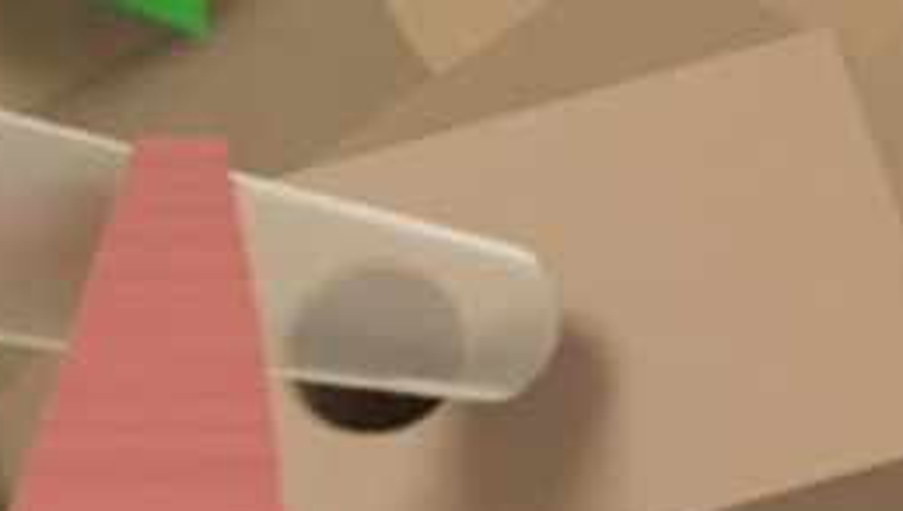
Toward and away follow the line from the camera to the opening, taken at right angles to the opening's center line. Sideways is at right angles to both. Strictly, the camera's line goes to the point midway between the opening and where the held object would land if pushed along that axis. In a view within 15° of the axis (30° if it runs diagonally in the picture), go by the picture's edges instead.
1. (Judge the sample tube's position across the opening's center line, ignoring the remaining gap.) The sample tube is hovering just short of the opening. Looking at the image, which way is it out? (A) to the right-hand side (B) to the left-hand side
A

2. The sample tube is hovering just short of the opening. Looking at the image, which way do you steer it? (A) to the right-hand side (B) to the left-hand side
B

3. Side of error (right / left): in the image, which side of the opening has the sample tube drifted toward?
Right

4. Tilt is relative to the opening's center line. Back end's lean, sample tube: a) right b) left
b

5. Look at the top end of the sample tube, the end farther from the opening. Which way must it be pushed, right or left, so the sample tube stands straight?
Right

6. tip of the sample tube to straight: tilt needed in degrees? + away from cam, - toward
-8°

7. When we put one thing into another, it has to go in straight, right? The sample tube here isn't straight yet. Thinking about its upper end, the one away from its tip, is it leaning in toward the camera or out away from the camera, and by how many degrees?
In toward the camera, 8 degrees.

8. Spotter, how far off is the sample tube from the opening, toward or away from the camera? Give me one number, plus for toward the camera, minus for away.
+4.9 mm

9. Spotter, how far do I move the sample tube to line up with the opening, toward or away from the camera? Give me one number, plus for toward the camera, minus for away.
-4.9 mm

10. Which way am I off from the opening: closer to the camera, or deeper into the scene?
Closer to the camera.
